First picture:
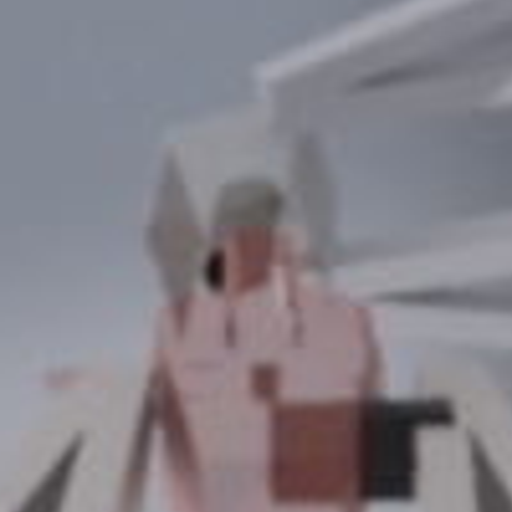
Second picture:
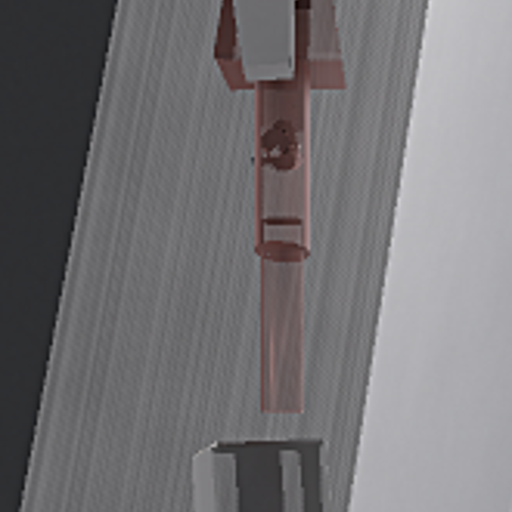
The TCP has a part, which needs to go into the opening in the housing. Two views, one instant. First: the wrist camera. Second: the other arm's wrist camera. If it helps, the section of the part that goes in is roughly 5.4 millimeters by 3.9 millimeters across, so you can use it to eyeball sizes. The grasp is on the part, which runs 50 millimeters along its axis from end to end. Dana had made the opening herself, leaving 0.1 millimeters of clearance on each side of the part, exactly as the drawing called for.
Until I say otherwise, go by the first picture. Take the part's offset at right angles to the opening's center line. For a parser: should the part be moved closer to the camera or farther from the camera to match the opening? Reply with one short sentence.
It should be moved farther from the camera.
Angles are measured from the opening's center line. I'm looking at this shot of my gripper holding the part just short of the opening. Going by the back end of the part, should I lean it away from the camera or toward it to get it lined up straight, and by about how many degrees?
Away from the camera, 4°
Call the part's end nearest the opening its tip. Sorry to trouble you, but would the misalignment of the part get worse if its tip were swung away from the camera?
Yes
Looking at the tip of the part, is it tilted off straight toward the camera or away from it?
Away
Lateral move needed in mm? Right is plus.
-2 mm
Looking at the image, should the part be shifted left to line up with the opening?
Yes
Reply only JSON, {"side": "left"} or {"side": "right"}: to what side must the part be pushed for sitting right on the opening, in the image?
{"side": "left"}
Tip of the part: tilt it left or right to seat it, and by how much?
Right by 3°
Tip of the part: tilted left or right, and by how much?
Left by 3°
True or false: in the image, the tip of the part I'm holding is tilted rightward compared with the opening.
False
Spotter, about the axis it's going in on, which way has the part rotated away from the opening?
Clockwise
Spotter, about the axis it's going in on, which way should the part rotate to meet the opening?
Counterclockwise
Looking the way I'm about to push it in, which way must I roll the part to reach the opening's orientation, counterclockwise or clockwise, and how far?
Counterclockwise, 17°.
